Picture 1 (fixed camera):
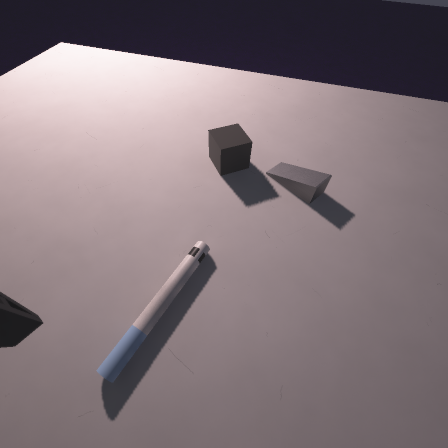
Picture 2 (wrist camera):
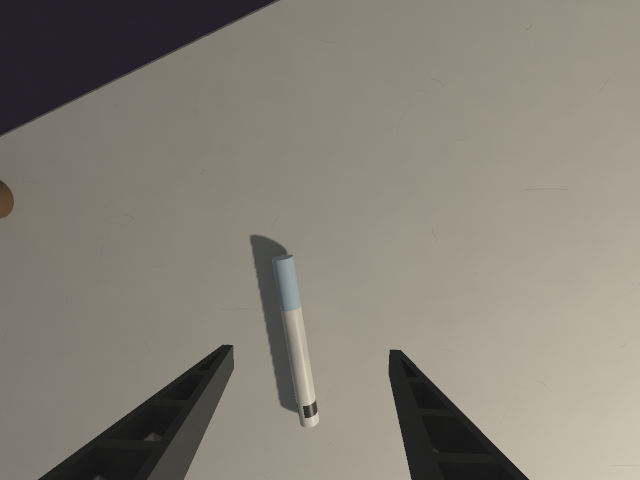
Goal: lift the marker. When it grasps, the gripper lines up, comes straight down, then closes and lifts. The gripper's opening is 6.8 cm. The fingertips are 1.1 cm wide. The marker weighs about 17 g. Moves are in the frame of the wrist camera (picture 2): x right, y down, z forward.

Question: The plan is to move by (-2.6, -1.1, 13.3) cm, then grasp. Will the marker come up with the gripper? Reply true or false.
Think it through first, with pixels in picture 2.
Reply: Open fingertips: (238, 291) and (324, 293)
Their height above the table: 0.3 cm
Way in: clear.
The fingers overlap it by 1.3 cm from their tips.
Width at the pads: 1.8 cm
Once gripped, the pads press on it head-on.
Weight: about 17 g
Center of mass: (296, 342), 3.9 cm horizontally from the middle of where it's gripped
The pads can hold that.
Answer: true
